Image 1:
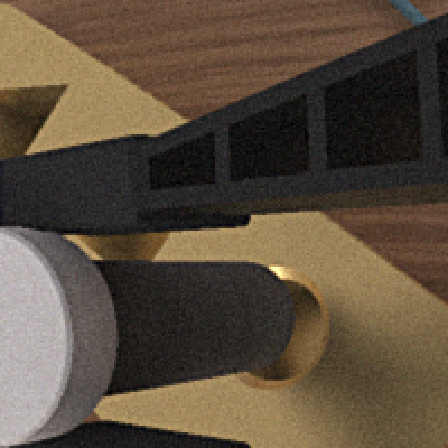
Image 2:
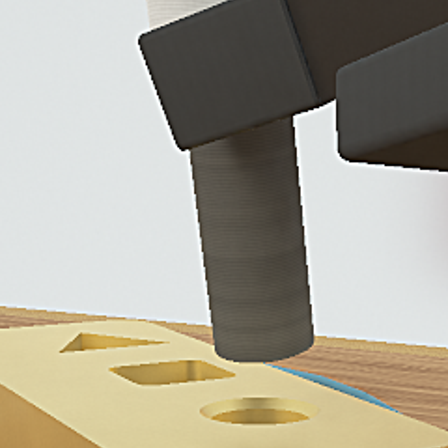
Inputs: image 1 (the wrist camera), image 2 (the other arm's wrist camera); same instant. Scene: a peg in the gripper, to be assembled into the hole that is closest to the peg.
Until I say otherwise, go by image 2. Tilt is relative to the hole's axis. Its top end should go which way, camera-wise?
Away from the camera.
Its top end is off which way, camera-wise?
Toward the camera.
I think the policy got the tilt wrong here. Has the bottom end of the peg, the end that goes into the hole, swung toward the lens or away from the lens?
away
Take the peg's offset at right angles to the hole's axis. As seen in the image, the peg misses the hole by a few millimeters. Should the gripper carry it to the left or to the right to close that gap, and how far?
To the left, 1.0 mm
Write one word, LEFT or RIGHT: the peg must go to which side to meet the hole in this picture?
LEFT
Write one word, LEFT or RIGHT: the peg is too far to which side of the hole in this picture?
RIGHT
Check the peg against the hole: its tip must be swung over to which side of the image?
Left
